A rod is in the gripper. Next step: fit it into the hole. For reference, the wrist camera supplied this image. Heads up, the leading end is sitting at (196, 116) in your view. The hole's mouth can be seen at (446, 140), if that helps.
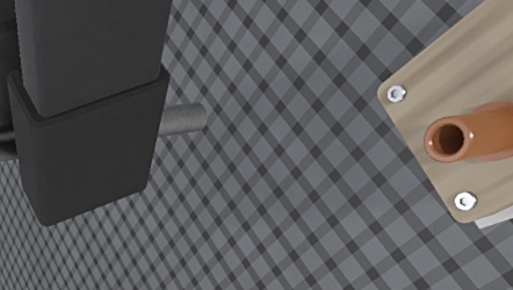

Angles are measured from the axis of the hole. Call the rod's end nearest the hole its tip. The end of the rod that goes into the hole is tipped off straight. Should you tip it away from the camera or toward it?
toward
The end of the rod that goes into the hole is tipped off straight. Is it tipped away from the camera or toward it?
away
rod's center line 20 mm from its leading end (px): (114, 128)
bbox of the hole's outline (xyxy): [430, 124, 462, 155]
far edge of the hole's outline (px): (430, 141)
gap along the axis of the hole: 68.0 mm
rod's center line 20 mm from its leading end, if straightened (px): (111, 125)
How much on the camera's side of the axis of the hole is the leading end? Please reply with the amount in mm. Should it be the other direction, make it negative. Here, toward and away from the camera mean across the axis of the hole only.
-10.3
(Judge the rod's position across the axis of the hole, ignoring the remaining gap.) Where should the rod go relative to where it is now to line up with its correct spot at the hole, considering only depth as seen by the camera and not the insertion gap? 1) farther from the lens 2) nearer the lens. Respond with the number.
2
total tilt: 3°
